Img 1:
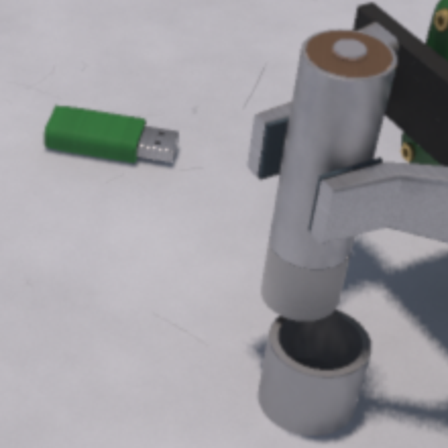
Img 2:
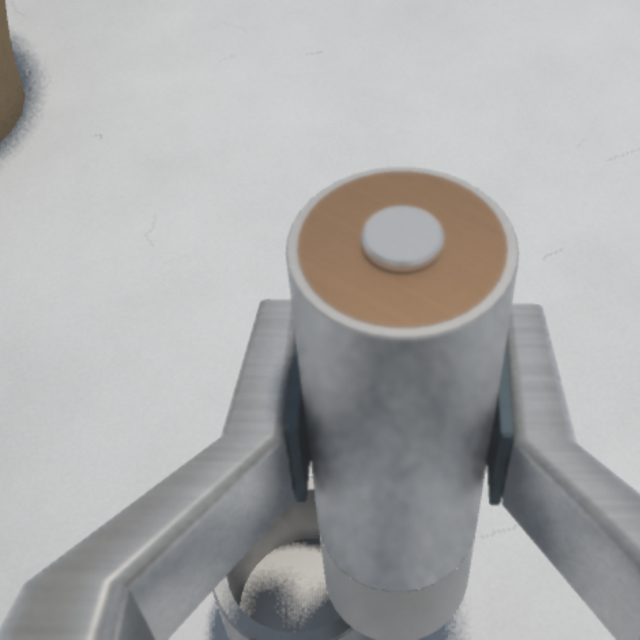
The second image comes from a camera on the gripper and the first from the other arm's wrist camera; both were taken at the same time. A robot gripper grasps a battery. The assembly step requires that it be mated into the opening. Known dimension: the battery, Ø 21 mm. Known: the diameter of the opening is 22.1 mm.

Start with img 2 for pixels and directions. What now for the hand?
Move the battery 14.1 mm left and 4.5 mm away from the camera. Then slide it straight in.
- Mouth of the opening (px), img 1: (320, 339)
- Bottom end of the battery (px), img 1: (299, 294)
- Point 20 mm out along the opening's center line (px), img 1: (334, 281)
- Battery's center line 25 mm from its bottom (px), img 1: (315, 219)
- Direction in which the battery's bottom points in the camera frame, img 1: [-0.05, 0.65, 0.76]
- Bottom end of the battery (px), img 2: (396, 568)
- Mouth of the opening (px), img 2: (300, 556)
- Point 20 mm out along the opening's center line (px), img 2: (289, 492)
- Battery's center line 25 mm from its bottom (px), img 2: (398, 485)
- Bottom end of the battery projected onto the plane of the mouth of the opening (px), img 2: (396, 576)
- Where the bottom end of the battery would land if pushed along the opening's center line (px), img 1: (298, 302)
